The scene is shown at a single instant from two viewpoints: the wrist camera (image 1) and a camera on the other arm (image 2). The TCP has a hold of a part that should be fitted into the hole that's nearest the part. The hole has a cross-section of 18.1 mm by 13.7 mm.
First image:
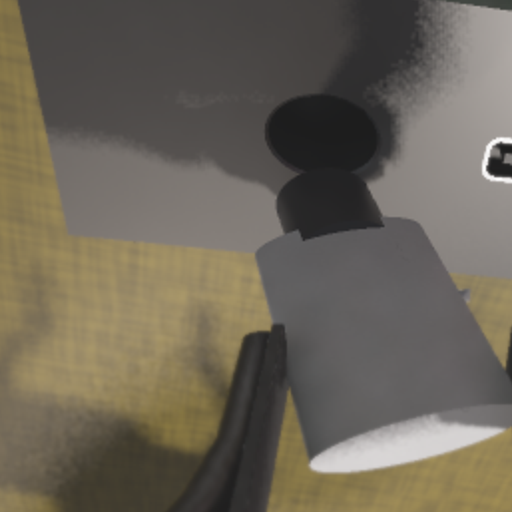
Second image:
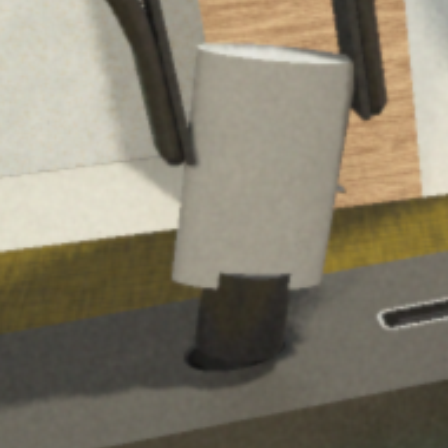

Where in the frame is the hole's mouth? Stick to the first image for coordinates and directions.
[323, 138]

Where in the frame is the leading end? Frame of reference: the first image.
[321, 197]

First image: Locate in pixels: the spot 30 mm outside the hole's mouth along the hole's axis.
[309, 236]

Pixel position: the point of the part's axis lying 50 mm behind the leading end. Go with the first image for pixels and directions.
[415, 419]

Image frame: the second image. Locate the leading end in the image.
[238, 346]

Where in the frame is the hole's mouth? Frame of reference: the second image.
[235, 349]

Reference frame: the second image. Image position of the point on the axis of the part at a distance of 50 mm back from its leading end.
[277, 70]

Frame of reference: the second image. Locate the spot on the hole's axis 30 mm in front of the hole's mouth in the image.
[206, 199]

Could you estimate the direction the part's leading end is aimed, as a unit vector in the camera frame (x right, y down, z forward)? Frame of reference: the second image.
[-0.18, 0.85, 0.50]

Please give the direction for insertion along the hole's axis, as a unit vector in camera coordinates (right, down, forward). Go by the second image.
[0.10, 0.84, 0.54]

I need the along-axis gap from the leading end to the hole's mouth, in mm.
5 mm

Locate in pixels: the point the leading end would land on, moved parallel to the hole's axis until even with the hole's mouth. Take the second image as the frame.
[243, 370]

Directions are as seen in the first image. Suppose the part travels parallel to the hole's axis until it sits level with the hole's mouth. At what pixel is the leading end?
[323, 182]

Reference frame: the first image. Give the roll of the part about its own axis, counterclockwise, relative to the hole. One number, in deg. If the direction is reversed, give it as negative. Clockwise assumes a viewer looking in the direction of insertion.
+7

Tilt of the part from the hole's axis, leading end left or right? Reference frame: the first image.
left

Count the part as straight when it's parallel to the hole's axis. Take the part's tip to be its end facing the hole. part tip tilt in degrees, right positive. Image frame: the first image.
-16

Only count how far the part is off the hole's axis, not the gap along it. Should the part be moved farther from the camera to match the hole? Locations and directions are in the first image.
No

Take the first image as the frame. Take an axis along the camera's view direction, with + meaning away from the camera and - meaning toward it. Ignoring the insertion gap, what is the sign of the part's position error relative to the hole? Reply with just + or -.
+

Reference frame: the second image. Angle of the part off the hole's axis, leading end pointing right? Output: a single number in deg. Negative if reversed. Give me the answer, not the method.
-16

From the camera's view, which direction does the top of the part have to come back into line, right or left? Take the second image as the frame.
Left
